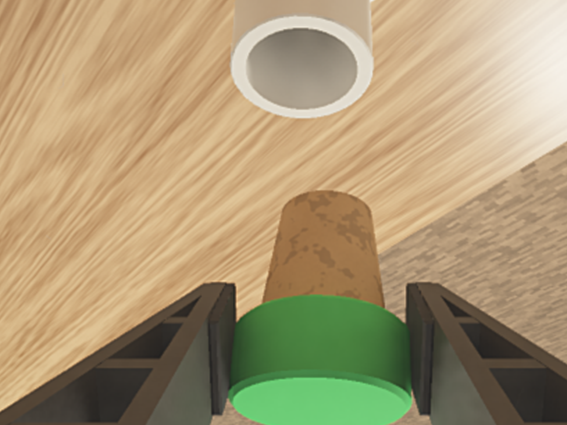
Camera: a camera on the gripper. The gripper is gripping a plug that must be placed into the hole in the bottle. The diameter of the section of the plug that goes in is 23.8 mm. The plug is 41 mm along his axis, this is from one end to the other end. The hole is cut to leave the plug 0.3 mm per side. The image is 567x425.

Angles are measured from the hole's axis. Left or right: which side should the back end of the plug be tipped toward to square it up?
Right

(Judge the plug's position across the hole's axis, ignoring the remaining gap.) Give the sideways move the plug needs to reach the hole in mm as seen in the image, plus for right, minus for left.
-6 mm

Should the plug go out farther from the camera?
No
